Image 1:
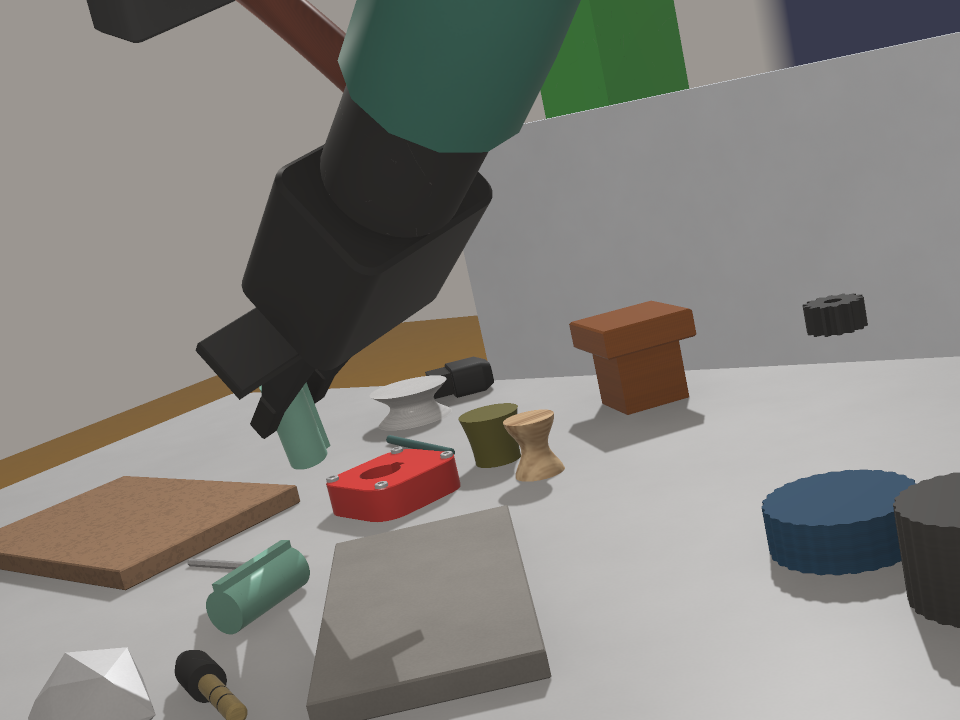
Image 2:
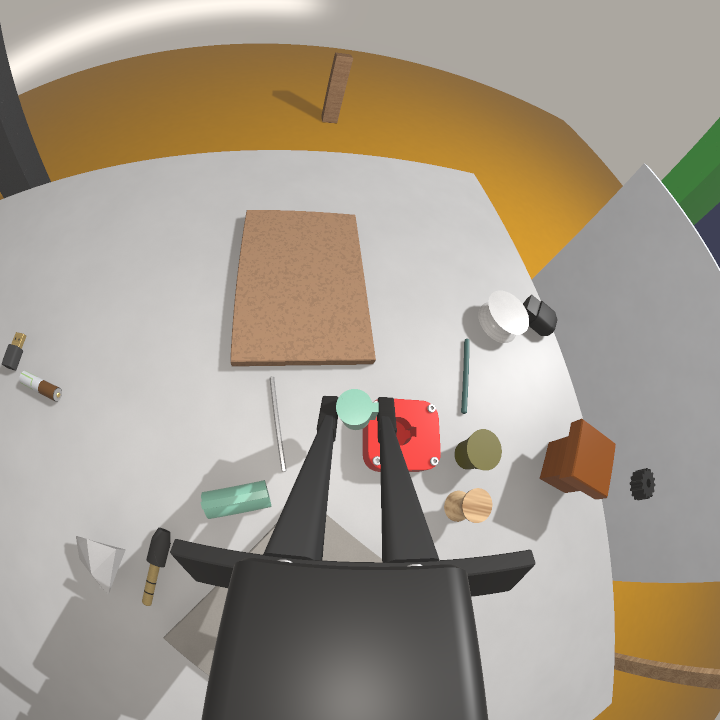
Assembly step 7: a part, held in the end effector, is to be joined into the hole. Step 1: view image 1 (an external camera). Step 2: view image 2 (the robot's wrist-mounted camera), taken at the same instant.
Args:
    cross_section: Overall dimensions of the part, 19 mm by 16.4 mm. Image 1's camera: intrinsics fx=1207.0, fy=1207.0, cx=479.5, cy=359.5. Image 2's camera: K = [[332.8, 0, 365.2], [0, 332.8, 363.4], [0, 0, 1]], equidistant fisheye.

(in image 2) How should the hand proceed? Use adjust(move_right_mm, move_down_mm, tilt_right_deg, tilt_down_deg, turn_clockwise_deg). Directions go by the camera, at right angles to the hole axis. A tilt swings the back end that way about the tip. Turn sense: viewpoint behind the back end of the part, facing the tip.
adjust(31.2, 3.9, 13, -9, 0)
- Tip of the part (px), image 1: (308,458)
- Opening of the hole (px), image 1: (380,471)
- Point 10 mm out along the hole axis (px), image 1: (374,450)
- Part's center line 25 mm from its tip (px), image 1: (289,408)
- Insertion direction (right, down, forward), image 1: [0.21, 0.96, 0.19]
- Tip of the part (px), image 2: (355,415)
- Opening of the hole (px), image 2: (398,431)
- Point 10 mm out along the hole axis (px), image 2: (404,427)
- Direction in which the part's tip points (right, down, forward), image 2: [-0.01, 0.26, 0.97]
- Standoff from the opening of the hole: 17.1 mm
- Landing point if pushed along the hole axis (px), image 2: (350,422)
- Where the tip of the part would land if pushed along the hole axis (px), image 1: (318,496)
